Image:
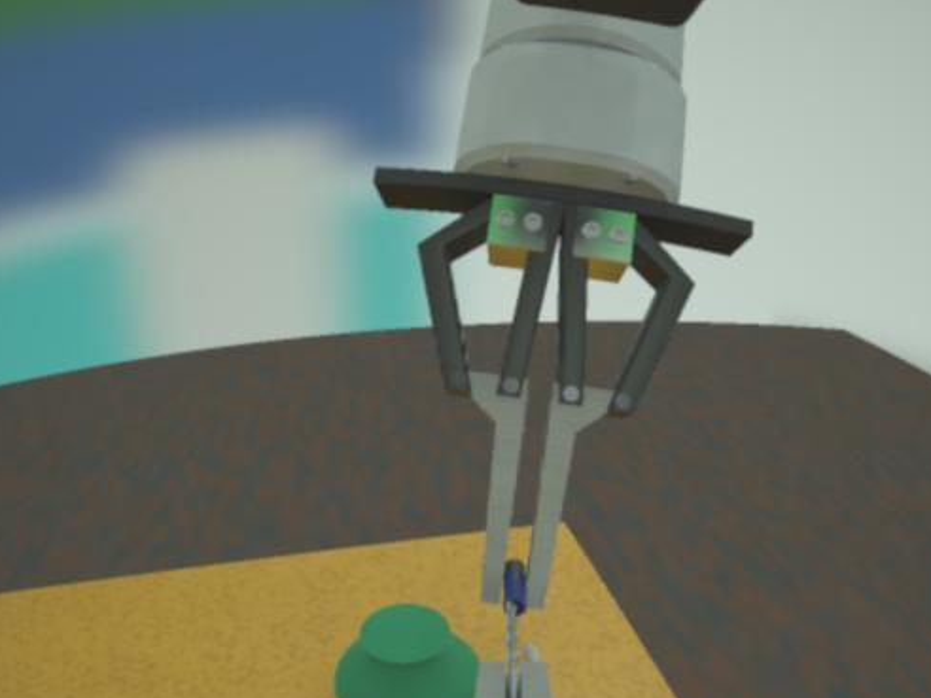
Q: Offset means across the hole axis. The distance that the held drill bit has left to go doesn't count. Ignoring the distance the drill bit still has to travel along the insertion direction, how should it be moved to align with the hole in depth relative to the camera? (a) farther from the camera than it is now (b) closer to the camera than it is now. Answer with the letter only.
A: a
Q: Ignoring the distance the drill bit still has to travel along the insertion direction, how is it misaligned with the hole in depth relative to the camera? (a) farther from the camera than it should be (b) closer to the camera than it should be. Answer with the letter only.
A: b
